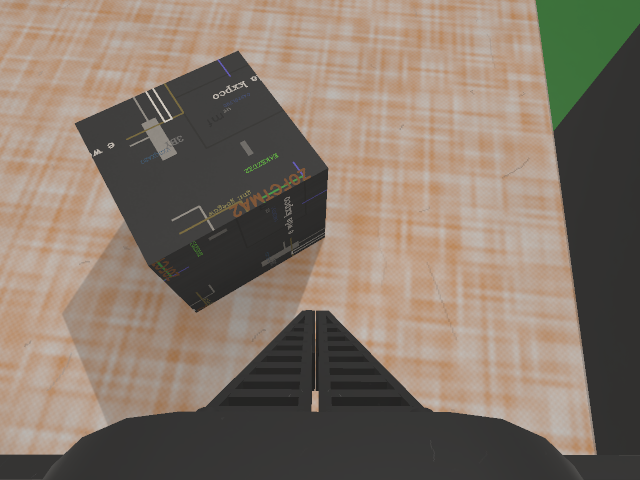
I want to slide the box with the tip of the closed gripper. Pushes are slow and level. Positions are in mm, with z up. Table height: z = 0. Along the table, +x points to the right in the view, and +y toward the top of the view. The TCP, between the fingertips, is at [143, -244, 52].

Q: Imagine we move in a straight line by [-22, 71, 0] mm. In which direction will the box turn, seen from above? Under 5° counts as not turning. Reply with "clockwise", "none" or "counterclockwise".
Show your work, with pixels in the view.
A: The push goes from [315, 327] to [255, 137].
In the view, it goes mostly up.
The center of mass is at [216, 188]. Projected to the push's height, it's at [202, 154].
The push's line passes right of the center of mass.
Pushing up, right of the center of mass, turns it counterclockwise.
Answer: counterclockwise
